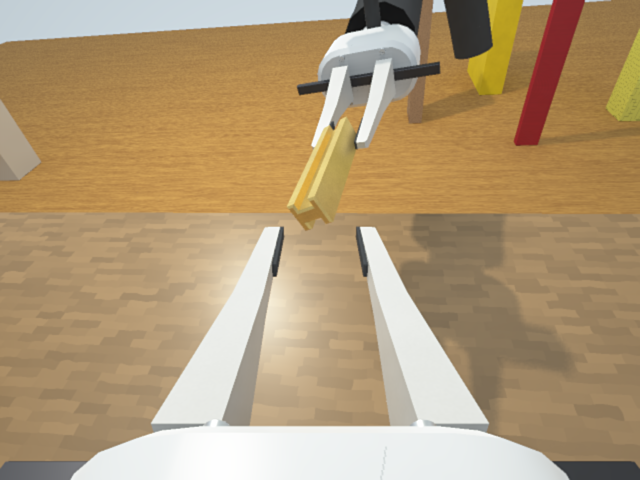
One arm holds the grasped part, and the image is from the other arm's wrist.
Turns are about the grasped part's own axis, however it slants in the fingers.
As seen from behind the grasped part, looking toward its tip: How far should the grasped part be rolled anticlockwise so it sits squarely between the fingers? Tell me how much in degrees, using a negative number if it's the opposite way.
+18.9
